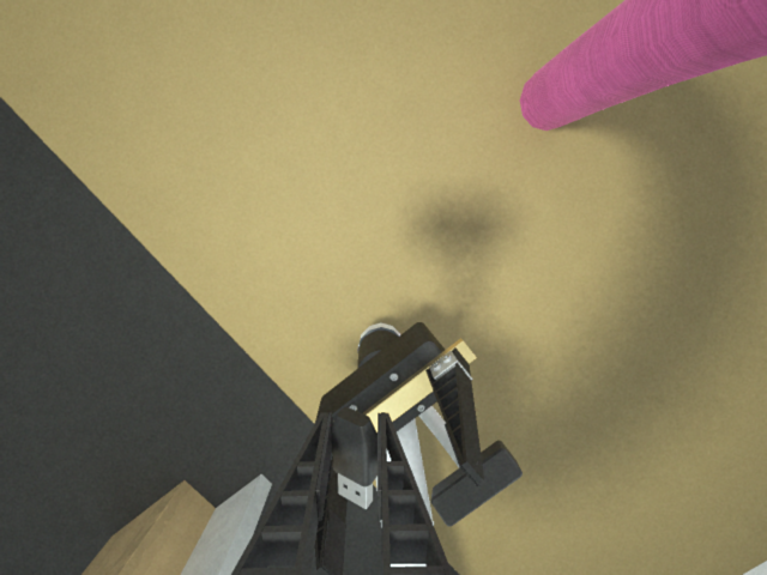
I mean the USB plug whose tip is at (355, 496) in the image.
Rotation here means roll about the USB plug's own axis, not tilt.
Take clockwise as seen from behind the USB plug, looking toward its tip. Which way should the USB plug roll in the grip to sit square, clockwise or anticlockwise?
anticlockwise

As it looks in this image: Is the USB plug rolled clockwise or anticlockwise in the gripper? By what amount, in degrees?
clockwise, 32 degrees

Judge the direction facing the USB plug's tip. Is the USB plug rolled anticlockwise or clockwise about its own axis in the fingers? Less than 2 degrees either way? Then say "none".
anticlockwise

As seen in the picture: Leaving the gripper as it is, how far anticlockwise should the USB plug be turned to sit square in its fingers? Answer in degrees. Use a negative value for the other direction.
32

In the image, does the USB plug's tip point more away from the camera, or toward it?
away
